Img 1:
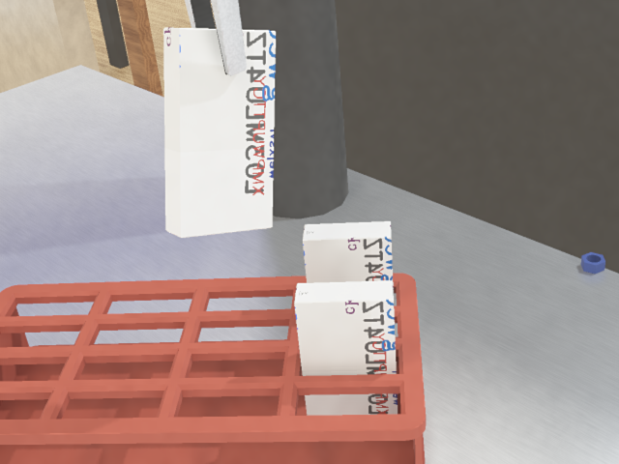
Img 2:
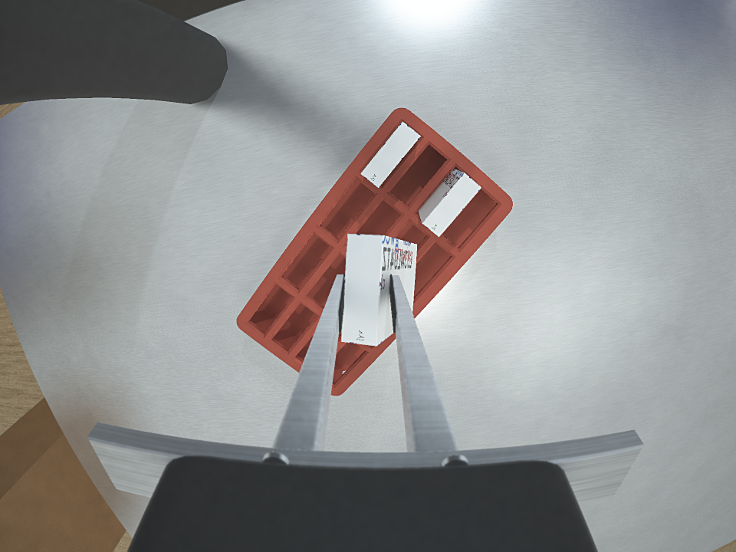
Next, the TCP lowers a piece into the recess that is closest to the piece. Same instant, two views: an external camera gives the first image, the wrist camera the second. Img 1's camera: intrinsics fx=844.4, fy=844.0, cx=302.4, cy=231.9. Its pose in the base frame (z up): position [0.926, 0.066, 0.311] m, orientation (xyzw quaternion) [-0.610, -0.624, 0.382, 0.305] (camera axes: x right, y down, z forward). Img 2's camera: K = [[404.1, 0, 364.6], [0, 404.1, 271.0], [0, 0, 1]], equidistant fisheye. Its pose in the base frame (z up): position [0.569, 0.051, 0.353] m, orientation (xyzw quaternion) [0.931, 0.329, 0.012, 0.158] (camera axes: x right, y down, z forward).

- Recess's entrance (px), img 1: (235, 361)
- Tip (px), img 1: (219, 229)
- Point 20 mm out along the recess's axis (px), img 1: (229, 328)
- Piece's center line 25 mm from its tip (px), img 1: (220, 172)
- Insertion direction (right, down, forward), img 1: [0.09, 0.85, 0.52]
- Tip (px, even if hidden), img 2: (402, 280)
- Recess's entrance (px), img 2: (399, 251)
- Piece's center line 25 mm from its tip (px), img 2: (393, 282)
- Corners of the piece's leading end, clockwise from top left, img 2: (393, 243), (416, 245), (411, 317), (388, 314)
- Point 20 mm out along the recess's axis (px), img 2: (399, 258)
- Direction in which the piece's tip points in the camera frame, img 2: [0.28, -0.02, 0.96]
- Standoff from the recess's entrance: 74.5 mm
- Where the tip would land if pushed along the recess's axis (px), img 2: (401, 249)
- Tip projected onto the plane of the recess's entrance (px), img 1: (241, 362)
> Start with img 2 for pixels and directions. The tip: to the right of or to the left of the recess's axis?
Right
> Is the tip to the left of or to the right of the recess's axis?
Right
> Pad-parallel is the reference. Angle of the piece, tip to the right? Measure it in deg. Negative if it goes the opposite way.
+15.9
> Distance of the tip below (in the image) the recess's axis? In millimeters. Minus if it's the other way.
-2.2
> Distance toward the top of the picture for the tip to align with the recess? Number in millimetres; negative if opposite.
-2.2
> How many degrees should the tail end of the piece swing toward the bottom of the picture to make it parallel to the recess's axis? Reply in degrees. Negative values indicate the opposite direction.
+15.6
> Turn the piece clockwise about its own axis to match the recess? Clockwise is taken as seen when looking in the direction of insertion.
Yes
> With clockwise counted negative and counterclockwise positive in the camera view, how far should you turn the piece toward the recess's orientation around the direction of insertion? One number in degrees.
-37.5°
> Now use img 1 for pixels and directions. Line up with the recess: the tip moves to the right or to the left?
Left
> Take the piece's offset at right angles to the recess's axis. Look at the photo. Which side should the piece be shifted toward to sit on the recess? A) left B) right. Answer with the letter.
A
